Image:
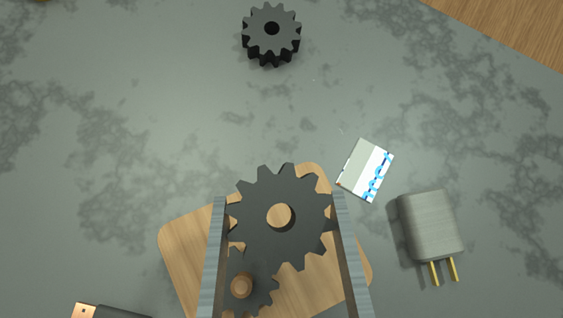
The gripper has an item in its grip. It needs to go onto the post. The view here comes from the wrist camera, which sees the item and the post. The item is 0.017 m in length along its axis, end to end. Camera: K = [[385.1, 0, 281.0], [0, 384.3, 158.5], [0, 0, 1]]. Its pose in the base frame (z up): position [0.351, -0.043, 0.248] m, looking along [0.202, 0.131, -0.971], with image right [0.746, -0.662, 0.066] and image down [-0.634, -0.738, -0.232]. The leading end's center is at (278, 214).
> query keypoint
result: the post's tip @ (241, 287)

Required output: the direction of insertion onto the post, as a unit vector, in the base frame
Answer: [0.00, 0.00, -1.00]
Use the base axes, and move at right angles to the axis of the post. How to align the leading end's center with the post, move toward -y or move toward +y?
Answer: -y
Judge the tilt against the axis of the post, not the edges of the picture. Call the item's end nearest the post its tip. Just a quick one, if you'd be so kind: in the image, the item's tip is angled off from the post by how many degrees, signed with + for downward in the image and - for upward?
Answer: -9.4°
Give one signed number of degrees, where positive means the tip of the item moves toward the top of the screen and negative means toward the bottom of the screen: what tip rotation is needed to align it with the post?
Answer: -9.4
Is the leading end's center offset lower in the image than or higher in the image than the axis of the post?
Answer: Higher
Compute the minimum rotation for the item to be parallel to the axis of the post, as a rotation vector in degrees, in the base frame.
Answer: [-7, 6, 0]
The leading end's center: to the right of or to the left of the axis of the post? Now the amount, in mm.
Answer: Right, 15.4 mm
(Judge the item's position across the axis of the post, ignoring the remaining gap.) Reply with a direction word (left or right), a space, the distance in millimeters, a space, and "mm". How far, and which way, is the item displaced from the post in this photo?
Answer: right 15.4 mm
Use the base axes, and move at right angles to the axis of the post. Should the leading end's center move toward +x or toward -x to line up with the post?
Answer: -x
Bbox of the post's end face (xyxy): [234, 280, 247, 294]
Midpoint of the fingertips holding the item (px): (279, 206)
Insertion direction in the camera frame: [-0.07, 0.23, 0.97]
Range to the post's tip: 19.0 cm
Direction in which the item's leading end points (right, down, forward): [-0.08, 0.07, 0.99]
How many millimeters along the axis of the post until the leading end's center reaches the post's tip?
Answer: Hard to tell when looking along the axis: probably 16 to 36 mm. A look from the side would settle it.
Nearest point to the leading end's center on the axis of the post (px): (238, 294)
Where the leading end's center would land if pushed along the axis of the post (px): (274, 220)
